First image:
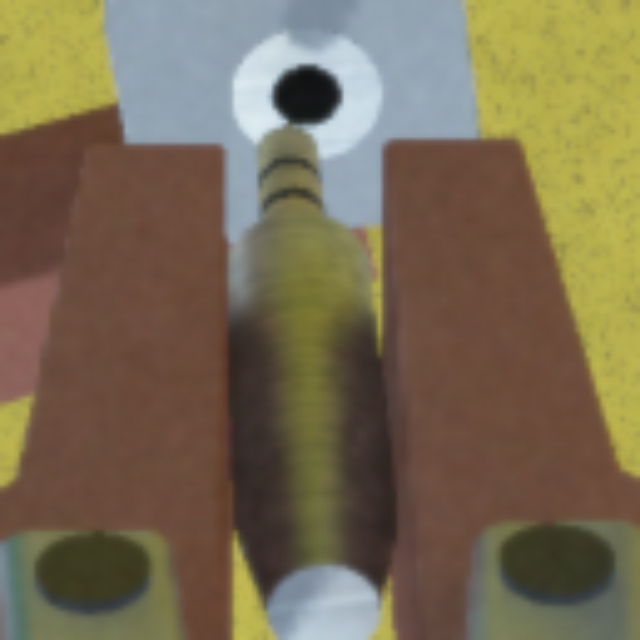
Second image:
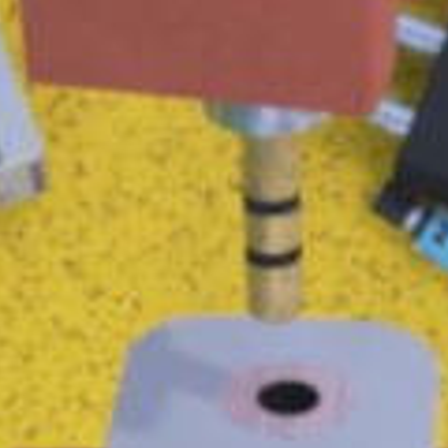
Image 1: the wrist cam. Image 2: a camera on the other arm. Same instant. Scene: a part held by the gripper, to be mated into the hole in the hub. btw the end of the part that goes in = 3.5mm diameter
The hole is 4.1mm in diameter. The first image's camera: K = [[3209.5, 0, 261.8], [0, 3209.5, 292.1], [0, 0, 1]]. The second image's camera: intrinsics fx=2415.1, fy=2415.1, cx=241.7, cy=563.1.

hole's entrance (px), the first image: x=306, y=95
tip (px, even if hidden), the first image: x=286, y=148
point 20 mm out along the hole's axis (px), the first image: x=315, y=280
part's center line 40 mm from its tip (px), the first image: x=320, y=566
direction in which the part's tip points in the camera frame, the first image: [-0.03, -0.51, 0.86]
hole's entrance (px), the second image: x=288, y=398
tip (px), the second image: x=275, y=314
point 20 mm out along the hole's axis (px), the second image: x=288, y=114
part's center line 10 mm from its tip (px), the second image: x=270, y=167
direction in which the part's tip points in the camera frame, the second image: [0.04, 0.80, 0.60]
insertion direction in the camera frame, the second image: [0.01, 0.78, 0.62]
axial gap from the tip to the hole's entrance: 7.0 mm
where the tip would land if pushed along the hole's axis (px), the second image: x=275, y=408
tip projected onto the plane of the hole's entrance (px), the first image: x=284, y=87
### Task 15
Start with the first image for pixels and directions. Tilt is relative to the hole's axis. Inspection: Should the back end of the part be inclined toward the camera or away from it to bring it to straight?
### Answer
The back end should be inclined 2° away from the camera.
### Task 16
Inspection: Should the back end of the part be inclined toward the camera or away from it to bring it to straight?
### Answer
The back end should be inclined 2° away from the camera.
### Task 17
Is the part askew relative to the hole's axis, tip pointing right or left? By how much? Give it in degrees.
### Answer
left, 1°
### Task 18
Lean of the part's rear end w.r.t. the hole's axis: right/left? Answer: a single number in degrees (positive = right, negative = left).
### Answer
1
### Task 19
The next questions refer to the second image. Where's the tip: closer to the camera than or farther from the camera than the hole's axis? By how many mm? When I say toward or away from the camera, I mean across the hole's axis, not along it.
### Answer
closer, 1.1 mm
